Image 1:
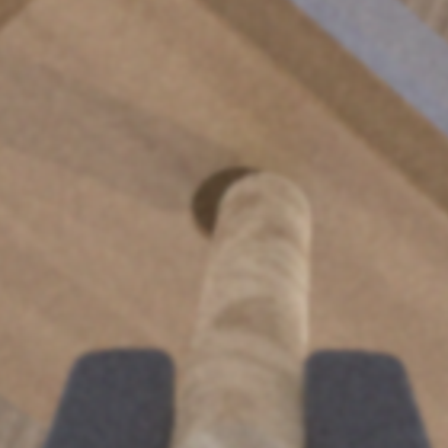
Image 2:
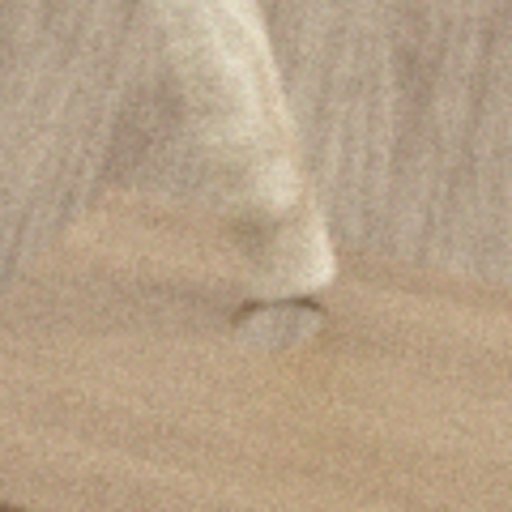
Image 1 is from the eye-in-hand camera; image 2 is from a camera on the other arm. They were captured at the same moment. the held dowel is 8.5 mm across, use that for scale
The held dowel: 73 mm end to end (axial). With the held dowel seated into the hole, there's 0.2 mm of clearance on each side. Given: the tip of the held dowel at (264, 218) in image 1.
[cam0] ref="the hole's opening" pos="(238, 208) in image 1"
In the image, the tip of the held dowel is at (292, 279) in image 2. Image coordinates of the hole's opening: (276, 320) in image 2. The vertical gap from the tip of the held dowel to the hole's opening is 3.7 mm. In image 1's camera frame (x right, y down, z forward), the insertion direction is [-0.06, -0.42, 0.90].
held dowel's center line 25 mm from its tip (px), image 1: (256, 287)
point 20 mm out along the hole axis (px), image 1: (247, 319)
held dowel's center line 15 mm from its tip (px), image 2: (248, 138)
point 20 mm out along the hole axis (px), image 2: (243, 153)
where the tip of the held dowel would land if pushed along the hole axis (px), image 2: (297, 309)
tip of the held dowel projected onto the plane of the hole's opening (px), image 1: (262, 199)
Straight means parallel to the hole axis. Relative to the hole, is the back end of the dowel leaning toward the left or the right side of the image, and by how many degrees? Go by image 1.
Toward the left side, 3 degrees
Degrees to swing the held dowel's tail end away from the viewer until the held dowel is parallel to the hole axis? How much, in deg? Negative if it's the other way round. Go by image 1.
16
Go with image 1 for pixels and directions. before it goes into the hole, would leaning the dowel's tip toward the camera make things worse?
no
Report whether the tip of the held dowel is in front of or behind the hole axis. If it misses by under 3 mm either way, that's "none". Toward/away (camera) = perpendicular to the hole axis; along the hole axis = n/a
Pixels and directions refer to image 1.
none
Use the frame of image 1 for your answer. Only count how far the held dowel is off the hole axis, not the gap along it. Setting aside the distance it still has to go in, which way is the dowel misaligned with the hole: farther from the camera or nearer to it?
Nearer
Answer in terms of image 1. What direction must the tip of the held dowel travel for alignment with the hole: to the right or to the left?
left
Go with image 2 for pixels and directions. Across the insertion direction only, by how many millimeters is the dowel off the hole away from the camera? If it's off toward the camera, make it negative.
+1.1 mm
